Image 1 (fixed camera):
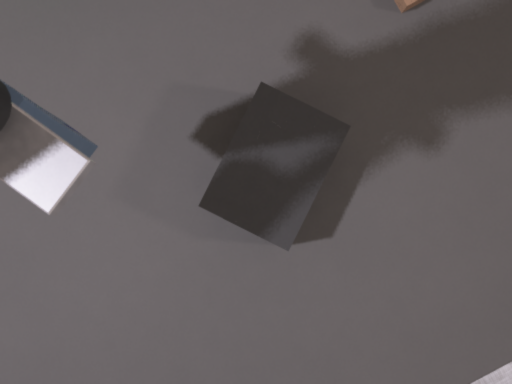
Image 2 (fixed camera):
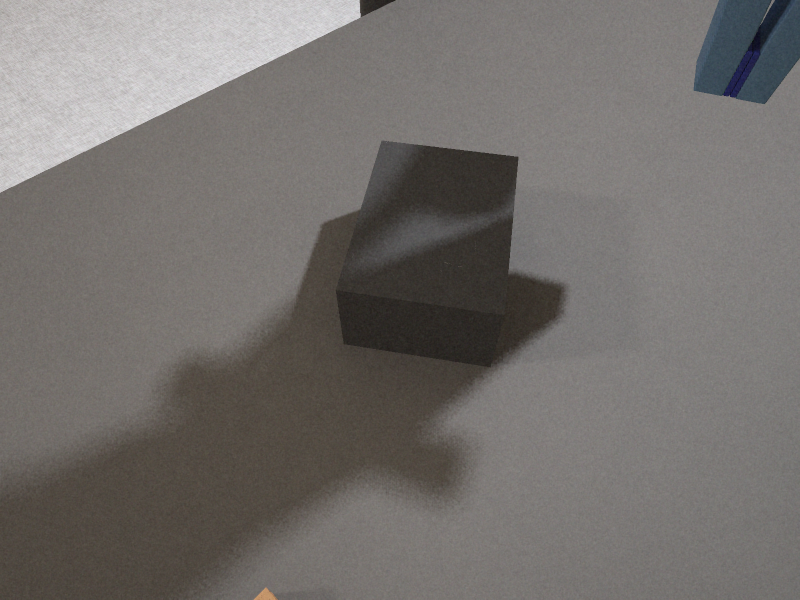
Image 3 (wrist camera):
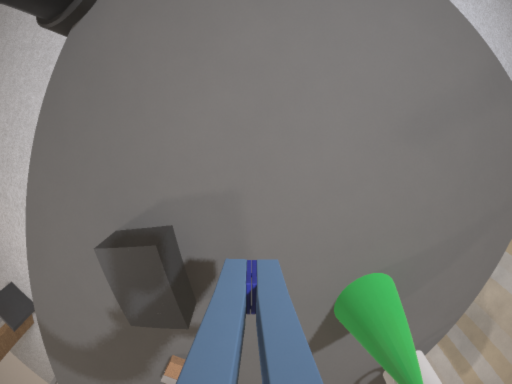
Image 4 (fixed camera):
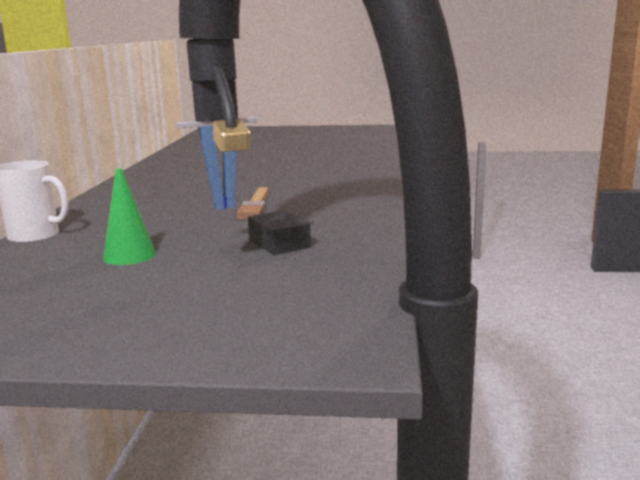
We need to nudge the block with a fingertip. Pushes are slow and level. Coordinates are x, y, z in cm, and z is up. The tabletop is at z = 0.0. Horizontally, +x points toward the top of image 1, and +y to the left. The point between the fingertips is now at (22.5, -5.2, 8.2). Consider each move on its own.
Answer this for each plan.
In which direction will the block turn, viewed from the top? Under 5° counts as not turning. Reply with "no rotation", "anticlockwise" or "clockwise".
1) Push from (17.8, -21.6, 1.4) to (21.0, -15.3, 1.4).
clockwise
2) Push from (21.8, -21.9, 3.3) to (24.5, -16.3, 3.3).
anticlockwise
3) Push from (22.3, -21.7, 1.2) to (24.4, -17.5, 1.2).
anticlockwise
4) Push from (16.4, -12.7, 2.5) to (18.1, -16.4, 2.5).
anticlockwise
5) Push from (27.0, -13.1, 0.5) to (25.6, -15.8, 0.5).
clockwise
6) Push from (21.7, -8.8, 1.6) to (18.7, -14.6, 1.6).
anticlockwise
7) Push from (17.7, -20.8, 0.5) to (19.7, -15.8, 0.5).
clockwise
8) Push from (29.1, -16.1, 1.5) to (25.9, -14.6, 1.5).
anticlockwise
